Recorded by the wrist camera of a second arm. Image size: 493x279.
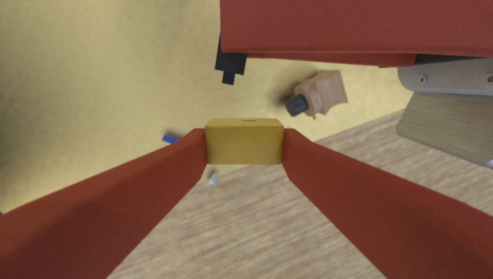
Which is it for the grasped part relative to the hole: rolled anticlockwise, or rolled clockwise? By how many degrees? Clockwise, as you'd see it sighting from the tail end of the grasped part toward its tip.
Unclear from this view: probably between 13° clockwise and 26° anticlockwise. I'd look again from closer, or from another side.
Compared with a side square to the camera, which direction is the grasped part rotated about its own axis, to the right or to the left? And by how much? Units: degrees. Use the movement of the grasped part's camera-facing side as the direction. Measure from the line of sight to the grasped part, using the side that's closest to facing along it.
Unclear from this view: somewhere between 29° left and 11° right. A closer look or another angle would help.
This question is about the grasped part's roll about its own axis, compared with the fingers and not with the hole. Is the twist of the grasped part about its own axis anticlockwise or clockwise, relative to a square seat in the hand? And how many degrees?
Unclear from this view: probably between 35° clockwise and 5° anticlockwise. A closer look or another angle would help.
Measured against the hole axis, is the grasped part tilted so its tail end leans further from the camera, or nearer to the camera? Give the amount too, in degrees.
3° nearer
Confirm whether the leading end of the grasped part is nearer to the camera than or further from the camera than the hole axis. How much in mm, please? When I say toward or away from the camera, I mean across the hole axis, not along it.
Can't tell exactly from this view: probably between 7 mm nearer and 5 mm further. I'd look again from closer, or from another side.
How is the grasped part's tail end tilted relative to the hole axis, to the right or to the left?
Right
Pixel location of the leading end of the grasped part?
(227, 84)
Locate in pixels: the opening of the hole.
(249, 120)
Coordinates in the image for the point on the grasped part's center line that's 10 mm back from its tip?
(231, 62)
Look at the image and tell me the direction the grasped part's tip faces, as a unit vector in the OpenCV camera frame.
[-0.19, 0.93, 0.31]
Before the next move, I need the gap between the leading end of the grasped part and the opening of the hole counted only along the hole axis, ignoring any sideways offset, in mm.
19
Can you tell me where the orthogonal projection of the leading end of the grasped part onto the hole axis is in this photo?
(249, 84)
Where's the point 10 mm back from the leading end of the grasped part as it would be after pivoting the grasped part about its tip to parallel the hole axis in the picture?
(227, 62)
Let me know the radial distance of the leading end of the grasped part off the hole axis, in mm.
12
